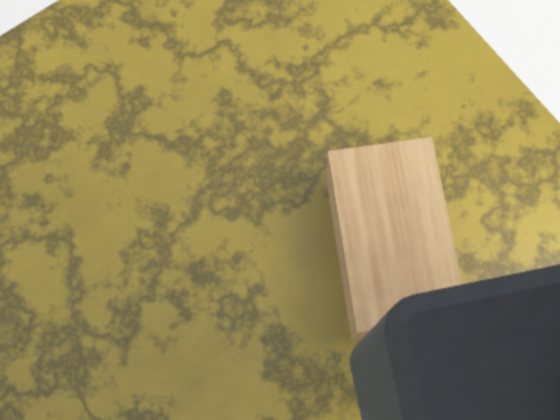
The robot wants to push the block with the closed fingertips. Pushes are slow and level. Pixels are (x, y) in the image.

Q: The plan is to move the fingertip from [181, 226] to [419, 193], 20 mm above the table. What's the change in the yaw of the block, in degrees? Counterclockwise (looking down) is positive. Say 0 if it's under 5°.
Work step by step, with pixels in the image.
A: In the image, it goes mostly right.
The center of mass is at [390, 241].
The push's line passes above the center of mass.
Pushing right, above the center of mass, turns it clockwise.
Answer: -51
